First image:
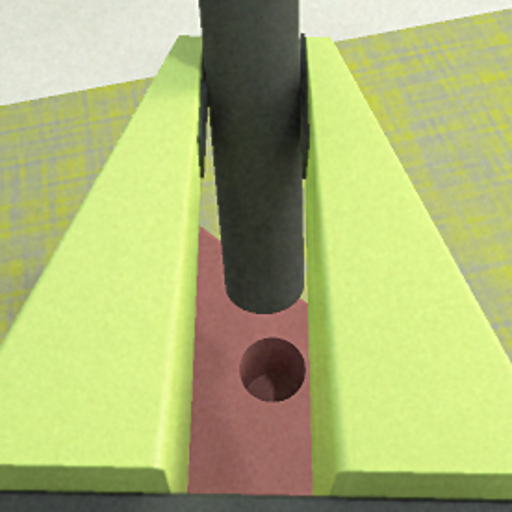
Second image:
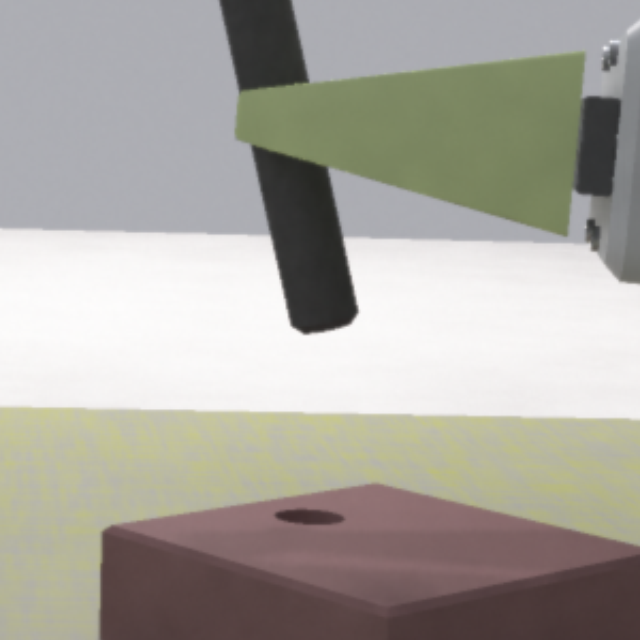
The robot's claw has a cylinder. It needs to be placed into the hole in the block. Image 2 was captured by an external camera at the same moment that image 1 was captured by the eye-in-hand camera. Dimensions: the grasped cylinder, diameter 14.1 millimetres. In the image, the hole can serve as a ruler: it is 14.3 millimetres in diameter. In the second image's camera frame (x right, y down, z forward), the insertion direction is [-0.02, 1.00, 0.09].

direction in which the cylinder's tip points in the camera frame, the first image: [0.06, 0.84, 0.54]
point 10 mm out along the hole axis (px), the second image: (311, 468)
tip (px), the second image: (326, 328)
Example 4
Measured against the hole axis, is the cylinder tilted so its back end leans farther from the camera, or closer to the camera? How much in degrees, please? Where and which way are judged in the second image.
0.5 deg farther
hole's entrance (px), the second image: (309, 516)
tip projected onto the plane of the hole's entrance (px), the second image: (320, 518)
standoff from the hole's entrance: 38.8 mm
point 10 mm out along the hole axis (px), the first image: (271, 348)
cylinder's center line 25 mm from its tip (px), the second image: (300, 207)
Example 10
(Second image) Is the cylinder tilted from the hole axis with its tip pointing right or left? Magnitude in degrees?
13.9 deg right
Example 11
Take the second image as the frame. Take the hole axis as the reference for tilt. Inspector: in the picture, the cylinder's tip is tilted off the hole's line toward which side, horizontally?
Right
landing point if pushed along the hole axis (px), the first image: (270, 379)
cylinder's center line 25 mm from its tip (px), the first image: (259, 184)
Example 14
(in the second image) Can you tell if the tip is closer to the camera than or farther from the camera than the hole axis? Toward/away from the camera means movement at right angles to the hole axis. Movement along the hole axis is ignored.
closer
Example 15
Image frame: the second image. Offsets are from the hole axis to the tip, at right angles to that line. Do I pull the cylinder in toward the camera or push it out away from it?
Push it out away from the camera, 0.7 mm.
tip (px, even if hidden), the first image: (265, 290)
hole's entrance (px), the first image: (272, 369)
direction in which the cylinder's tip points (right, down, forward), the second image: [0.22, 0.98, 0.04]
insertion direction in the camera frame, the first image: [0.05, 0.69, 0.72]
